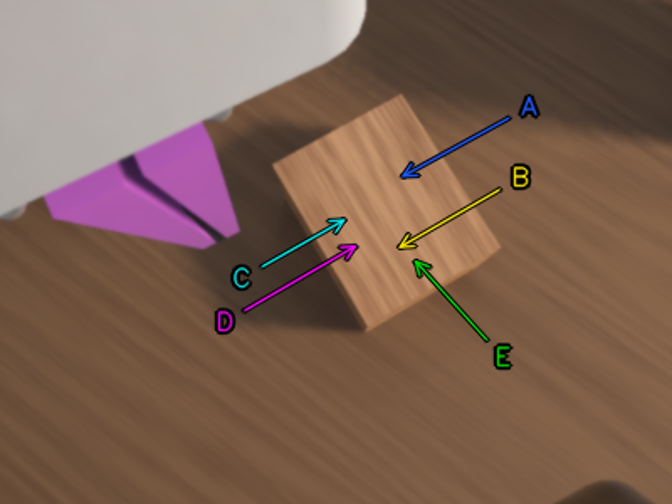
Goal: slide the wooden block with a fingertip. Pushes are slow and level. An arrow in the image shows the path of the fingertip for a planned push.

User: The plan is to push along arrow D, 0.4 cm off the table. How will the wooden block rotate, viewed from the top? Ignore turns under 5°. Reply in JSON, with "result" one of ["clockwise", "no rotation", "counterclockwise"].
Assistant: {"result": "no rotation"}
